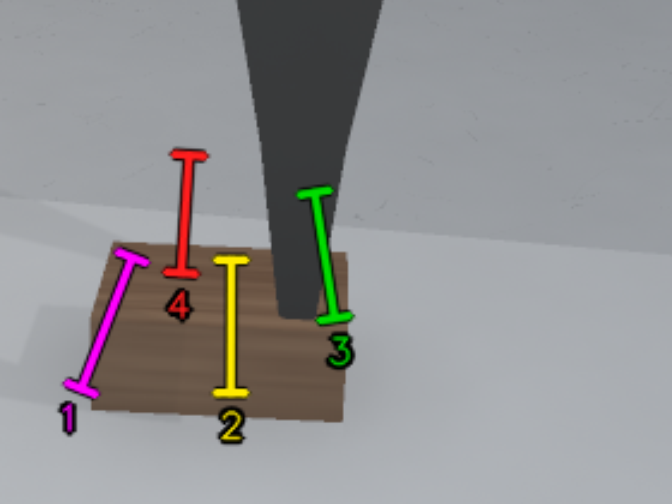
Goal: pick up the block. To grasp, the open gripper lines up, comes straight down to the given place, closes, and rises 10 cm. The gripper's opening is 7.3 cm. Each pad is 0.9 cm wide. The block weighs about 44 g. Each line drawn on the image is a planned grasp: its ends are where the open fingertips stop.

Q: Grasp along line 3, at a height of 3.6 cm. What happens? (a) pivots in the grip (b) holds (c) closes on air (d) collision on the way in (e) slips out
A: c
